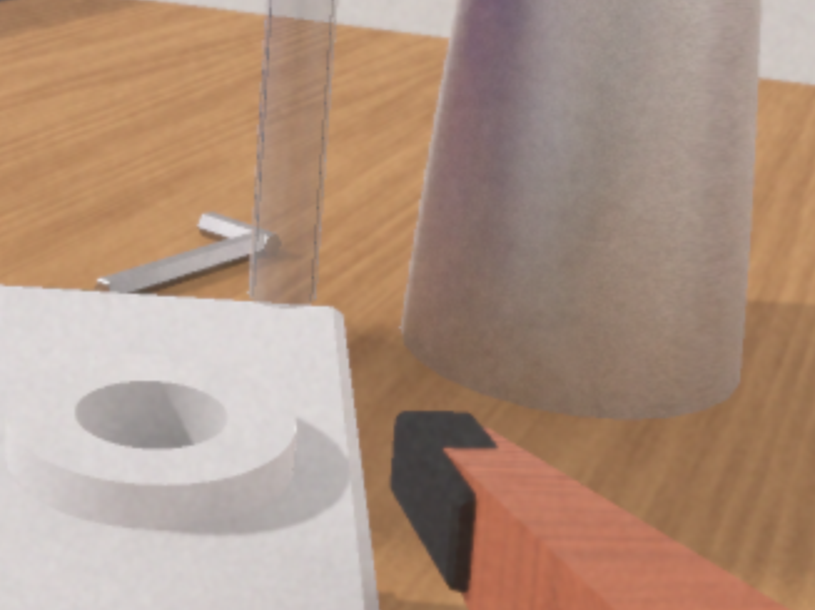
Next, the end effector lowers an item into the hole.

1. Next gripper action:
Move the item 12.2 mm left and 4.7 mm farther from the camera. Then guide it straight in.
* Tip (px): (282, 295)
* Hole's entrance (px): (151, 413)
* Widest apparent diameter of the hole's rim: 153 px
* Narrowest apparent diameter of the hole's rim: 68 px
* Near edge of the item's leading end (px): (283, 308)
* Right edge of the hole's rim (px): (227, 418)
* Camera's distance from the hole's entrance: 14.6 cm
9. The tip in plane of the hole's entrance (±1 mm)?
No
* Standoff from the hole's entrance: 15.2 mm
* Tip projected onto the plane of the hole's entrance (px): (273, 442)
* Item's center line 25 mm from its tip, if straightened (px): (298, 36)
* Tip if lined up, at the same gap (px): (156, 271)
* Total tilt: 0 deg
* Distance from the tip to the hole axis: 13.0 mm
